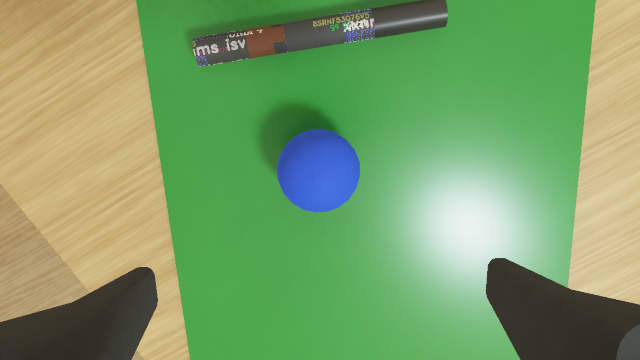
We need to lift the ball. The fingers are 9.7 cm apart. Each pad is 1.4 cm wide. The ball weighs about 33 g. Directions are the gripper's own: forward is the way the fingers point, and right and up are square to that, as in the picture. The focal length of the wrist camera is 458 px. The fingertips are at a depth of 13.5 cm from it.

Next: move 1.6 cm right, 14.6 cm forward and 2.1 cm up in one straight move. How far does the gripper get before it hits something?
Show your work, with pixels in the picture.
Path of the gripper's tip: (321, 282) to (345, 131)
Height above the table: 15.7 cm to 1.1 cm
Nothing is in the way.
Answer: All the way

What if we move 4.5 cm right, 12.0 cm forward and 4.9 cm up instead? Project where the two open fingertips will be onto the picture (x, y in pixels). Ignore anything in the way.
(309, 86) and (495, 82)

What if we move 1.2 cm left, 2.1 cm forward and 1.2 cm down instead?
(146, 289) and (426, 282)

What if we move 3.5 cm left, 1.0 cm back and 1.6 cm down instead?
(28, 359) and (372, 350)

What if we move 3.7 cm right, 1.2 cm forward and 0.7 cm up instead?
(285, 244) and (593, 236)

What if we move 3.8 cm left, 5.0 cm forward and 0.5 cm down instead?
(104, 238) and (346, 232)

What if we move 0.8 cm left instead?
(128, 287) and (458, 279)
